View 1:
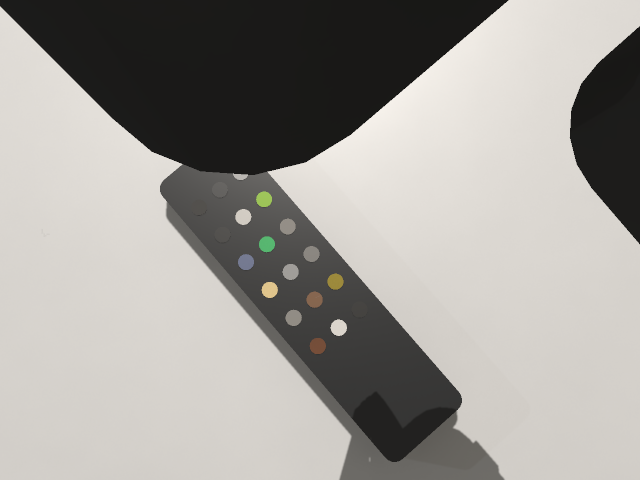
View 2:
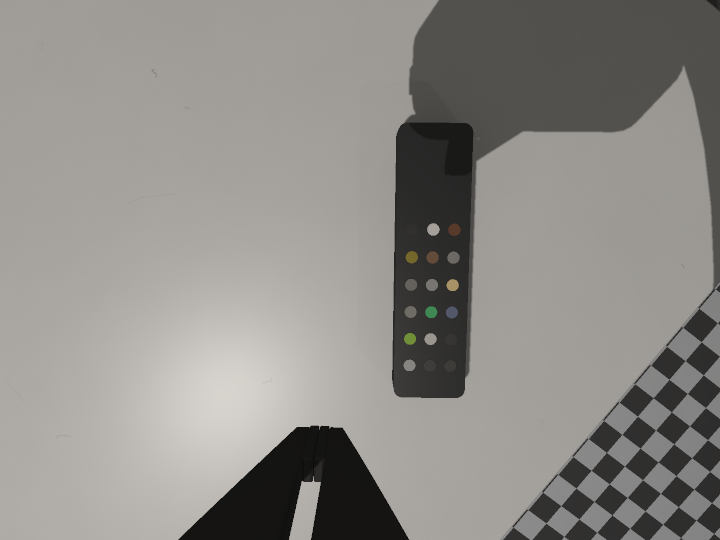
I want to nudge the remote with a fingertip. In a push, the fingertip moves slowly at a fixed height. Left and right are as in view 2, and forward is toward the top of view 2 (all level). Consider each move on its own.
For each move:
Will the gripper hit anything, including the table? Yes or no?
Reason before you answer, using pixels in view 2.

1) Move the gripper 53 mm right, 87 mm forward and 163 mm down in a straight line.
Path of the gripper's tip: (320, 435) to (443, 149)
Height above the table: 192 mm to 29 mm
Nothing is in the way.
Answer: No

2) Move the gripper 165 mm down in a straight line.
Path of the gripper's tip: (320, 435) to (345, 308)
Height above the table: 192 mm to 28 mm
Nothing is in the way.
Answer: No
